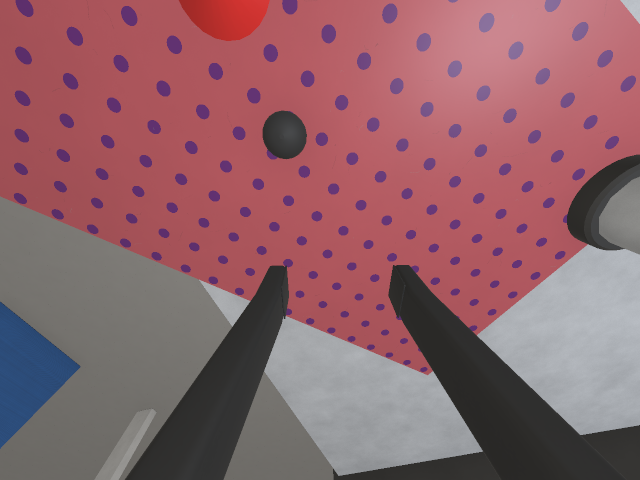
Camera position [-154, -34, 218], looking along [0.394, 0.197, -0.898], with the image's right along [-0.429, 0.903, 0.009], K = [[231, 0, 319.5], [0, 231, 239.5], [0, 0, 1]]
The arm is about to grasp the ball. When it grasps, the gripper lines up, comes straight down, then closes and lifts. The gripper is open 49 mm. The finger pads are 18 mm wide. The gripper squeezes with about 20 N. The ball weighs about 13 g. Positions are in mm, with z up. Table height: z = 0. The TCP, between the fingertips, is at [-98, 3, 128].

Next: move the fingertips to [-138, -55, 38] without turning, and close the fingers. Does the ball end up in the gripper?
No.
